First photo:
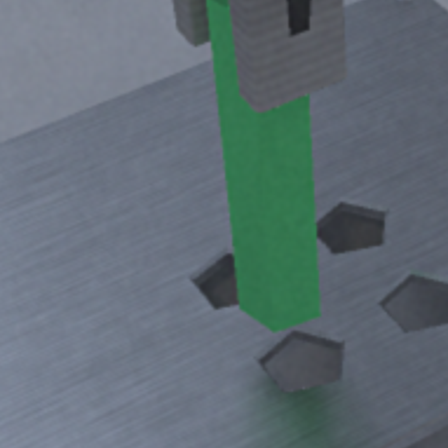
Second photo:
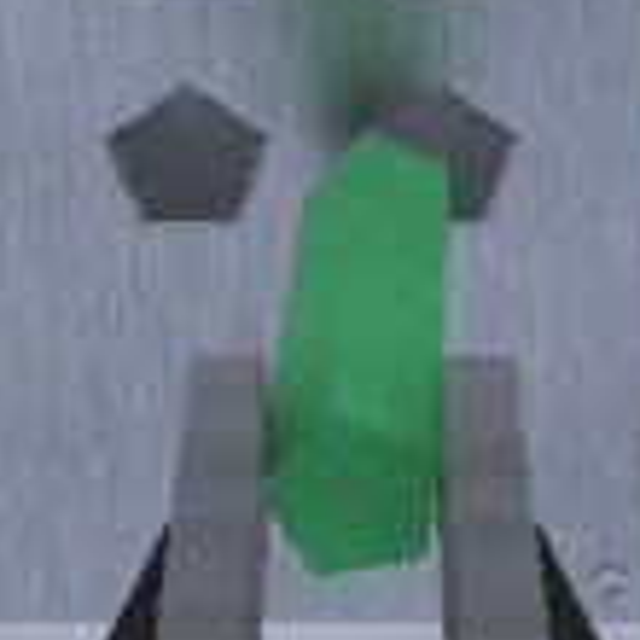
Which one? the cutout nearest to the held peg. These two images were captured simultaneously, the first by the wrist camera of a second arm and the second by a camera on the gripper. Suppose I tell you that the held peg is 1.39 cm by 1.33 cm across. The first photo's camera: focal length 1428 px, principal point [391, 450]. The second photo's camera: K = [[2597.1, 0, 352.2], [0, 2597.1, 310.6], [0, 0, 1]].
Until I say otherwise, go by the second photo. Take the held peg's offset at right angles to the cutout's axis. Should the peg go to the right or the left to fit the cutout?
It should go to the right.
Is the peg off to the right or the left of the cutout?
It's off to the left.
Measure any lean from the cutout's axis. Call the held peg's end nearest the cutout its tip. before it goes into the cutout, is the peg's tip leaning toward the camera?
no
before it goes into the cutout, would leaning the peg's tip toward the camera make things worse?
no
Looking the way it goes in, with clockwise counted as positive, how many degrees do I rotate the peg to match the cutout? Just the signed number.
+13
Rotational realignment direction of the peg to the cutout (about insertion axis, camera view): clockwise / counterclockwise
clockwise
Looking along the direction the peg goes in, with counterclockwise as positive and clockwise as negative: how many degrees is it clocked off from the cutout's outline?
13°
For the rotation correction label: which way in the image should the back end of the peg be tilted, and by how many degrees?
Right, 2°
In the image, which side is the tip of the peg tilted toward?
Right
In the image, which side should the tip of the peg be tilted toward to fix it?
Left
